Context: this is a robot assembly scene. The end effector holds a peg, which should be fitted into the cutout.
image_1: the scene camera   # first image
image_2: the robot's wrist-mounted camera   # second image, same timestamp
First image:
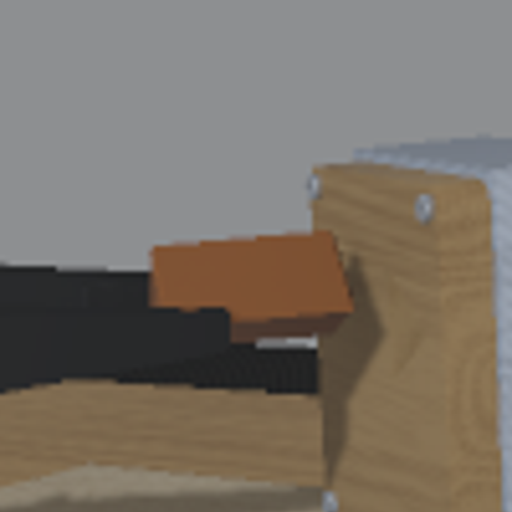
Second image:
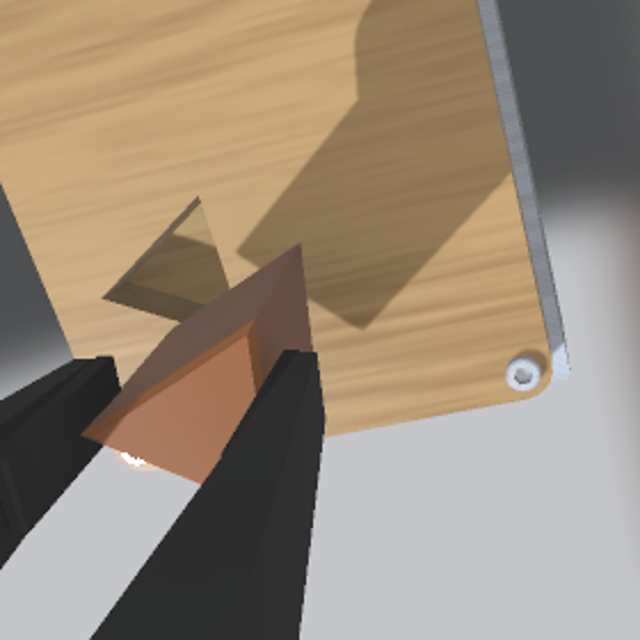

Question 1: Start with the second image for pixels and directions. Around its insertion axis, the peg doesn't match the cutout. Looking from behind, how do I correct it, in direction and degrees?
Counter-clockwise by 10.4°

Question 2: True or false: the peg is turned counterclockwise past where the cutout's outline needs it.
False

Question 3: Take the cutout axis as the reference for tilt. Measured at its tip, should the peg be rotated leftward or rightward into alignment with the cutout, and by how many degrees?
Rightward, 6.1°

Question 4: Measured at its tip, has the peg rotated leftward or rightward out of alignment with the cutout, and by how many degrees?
Leftward, 6.1°

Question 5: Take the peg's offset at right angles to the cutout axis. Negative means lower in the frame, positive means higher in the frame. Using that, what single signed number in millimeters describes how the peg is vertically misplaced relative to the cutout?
-4 mm

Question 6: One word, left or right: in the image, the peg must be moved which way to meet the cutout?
left
